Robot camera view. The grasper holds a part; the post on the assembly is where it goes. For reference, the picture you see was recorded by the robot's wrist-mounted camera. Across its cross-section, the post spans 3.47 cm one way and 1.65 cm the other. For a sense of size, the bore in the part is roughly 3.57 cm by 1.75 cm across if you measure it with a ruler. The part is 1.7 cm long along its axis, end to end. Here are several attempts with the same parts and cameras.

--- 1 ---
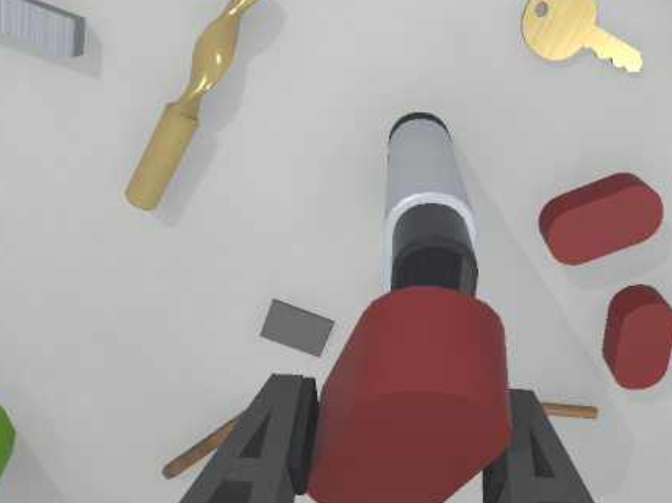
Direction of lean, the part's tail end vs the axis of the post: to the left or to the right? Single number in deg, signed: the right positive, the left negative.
-4
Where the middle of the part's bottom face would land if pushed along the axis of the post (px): (403, 290)
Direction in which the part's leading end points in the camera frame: [0.06, -0.79, 0.61]

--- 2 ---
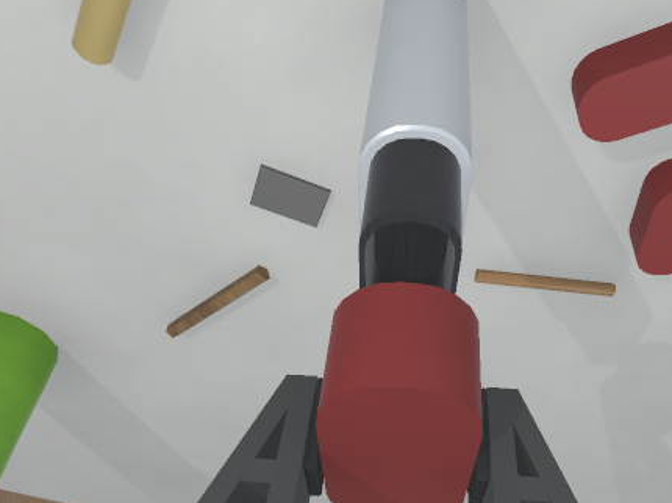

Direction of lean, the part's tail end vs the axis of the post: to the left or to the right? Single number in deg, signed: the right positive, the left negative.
0
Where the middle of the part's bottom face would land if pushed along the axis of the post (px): (407, 290)
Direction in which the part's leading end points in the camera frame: [0.06, -0.79, 0.61]

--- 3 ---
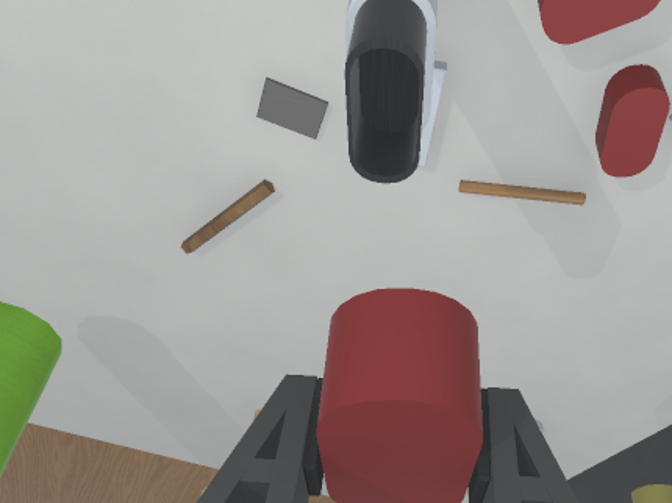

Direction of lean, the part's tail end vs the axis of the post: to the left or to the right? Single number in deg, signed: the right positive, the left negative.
+1
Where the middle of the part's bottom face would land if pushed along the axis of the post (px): (417, 121)
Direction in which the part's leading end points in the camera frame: [0.04, -0.83, 0.56]

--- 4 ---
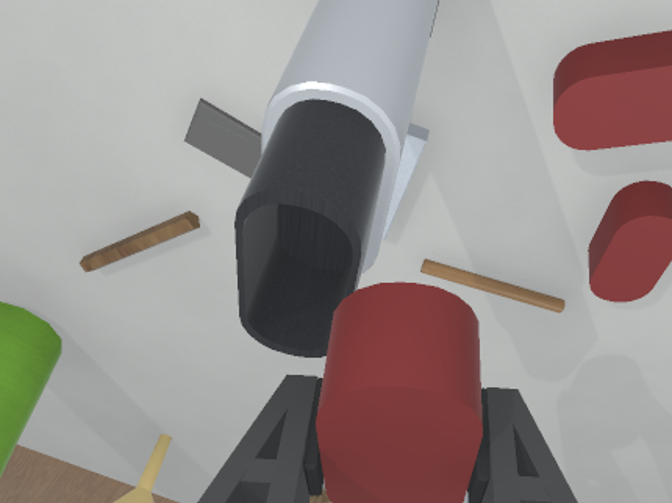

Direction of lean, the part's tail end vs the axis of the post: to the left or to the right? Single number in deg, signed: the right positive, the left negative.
+5
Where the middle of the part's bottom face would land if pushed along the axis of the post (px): (405, 356)
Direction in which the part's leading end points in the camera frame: [0.06, -0.79, 0.61]

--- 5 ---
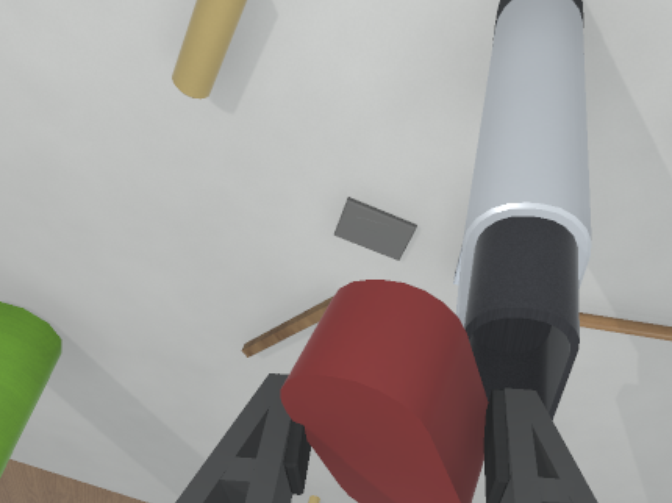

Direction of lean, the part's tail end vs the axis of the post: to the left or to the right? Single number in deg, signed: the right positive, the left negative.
-10
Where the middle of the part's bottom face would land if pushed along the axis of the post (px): (419, 359)
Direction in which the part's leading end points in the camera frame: [0.34, -0.76, 0.56]

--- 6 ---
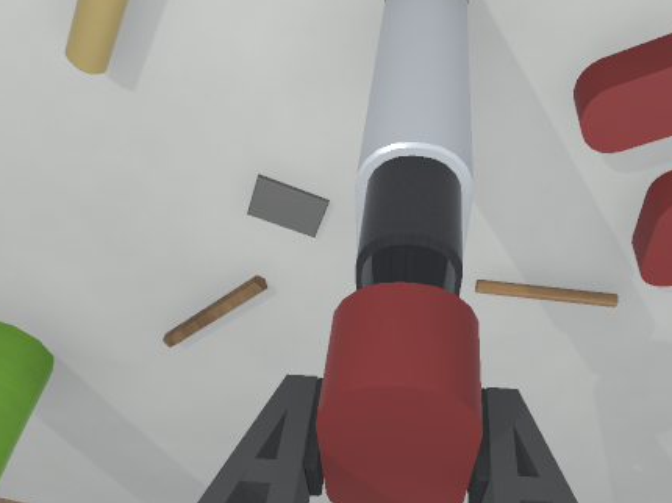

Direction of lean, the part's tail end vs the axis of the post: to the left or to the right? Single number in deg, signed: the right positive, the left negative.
0
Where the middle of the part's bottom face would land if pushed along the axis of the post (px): (406, 314)
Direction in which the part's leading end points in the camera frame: [0.06, -0.79, 0.61]

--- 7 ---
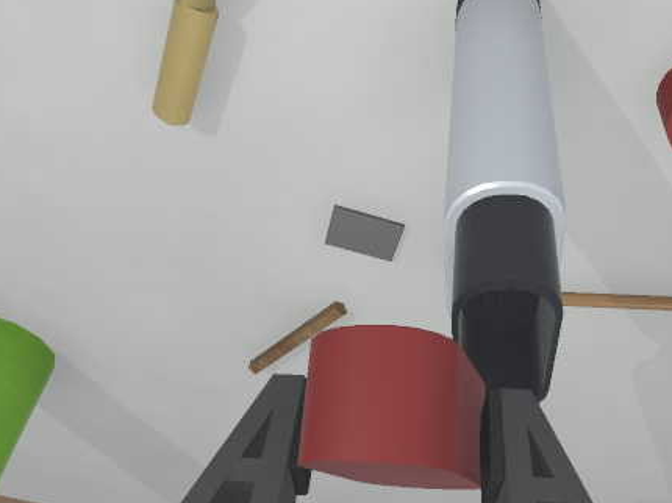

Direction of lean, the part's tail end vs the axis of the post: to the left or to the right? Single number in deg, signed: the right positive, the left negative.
0
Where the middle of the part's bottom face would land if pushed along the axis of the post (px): (409, 331)
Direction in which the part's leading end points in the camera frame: [0.07, -0.96, 0.28]

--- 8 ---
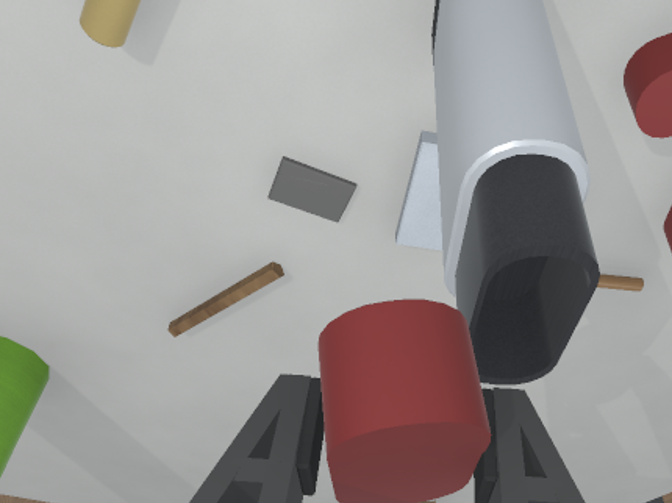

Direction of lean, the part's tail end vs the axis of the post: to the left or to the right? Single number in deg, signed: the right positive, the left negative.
+7
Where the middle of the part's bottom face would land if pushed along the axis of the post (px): (391, 334)
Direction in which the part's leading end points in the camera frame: [-0.12, -0.88, 0.45]
